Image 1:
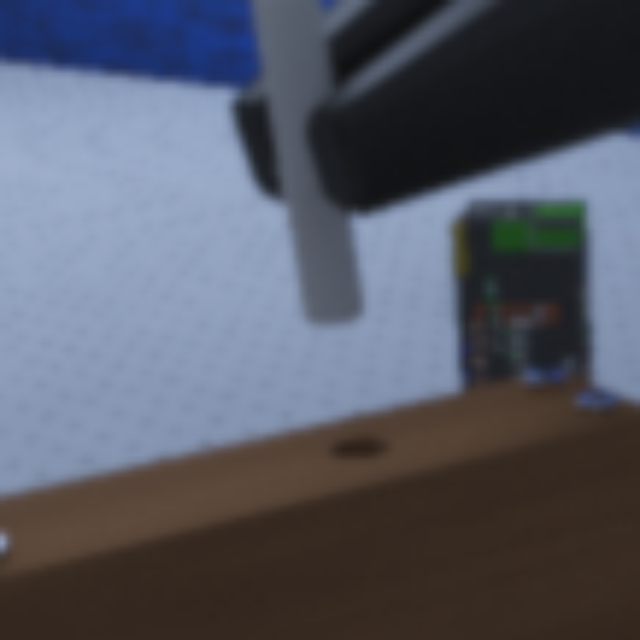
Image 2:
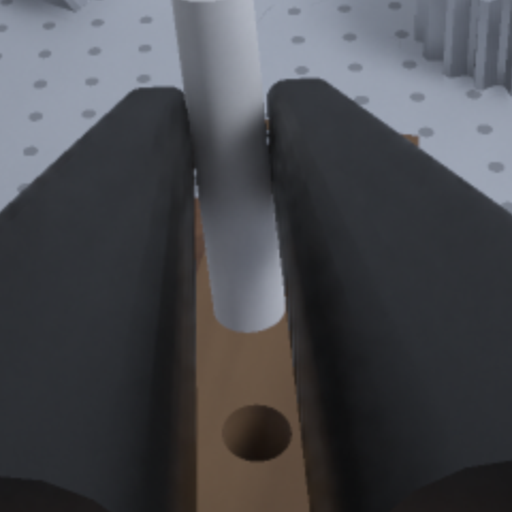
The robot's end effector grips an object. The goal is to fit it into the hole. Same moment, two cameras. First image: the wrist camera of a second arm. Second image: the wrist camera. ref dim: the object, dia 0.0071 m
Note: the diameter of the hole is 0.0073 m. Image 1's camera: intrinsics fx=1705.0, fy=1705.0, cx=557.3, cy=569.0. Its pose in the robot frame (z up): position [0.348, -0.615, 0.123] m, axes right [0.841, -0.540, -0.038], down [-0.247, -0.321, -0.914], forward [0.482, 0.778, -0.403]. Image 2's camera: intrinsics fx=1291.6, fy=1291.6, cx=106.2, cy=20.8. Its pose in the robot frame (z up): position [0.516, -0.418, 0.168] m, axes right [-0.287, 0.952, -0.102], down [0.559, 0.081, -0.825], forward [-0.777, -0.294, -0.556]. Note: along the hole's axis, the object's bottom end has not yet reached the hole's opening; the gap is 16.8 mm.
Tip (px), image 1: (334, 314)
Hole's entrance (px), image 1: (359, 448)
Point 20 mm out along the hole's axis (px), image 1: (344, 284)
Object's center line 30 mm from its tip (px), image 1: (293, 49)
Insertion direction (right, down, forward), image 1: [0.04, 0.91, 0.40]
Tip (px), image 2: (249, 308)
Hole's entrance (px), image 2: (256, 432)
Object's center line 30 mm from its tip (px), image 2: (217, 45)
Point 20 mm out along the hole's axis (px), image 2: (249, 299)
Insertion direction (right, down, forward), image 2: [0.10, 0.82, 0.56]
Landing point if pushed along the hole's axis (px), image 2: (255, 418)
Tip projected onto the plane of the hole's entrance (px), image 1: (347, 452)
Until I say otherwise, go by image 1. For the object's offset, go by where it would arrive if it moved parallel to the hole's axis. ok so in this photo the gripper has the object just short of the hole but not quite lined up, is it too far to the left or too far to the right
too far to the left
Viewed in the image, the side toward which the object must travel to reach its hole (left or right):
Right
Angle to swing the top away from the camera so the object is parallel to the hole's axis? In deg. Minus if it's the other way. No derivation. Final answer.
6
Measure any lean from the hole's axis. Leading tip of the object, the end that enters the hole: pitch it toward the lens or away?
Toward the lens
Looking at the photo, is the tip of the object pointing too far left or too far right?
It's pointing too far right.
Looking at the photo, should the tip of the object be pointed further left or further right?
It should be pointed further left.
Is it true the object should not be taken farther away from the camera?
No
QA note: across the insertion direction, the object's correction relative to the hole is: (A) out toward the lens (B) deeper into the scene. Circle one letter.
B
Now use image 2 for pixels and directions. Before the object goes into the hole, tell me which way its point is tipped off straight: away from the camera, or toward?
Toward
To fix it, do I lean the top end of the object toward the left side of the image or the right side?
Right side
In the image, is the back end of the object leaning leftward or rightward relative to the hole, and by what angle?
Leftward, 3°
